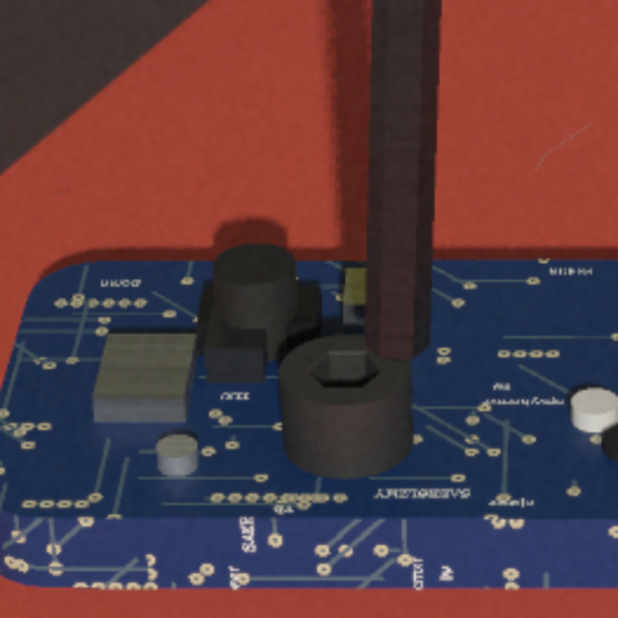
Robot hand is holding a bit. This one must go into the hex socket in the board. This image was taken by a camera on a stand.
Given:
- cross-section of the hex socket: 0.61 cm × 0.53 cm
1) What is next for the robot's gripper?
Tilt the bit's top 3° to the left and 3° toward the viewer, pivoting on its tip. Move the bit 4.3 mm to the left and 9.2 mm away from the viewer. Then slide it straight in.
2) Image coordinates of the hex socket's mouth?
(345, 369)
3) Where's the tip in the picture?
(396, 348)
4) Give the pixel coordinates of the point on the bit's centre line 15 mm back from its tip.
(401, 179)
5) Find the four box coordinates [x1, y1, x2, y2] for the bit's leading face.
[365, 334, 427, 362]
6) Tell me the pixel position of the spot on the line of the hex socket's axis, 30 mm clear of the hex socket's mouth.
(329, 48)
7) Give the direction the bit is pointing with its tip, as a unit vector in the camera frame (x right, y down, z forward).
[-0.04, 0.88, 0.47]
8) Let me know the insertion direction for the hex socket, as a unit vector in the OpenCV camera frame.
[0.01, 0.85, 0.52]
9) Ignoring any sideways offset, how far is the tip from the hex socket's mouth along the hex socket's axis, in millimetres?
7.7 mm
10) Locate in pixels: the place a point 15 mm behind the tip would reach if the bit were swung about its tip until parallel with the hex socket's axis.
(390, 184)
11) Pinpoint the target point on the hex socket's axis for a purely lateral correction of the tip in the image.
(341, 291)
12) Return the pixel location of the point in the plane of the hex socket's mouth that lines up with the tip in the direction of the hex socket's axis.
(399, 428)
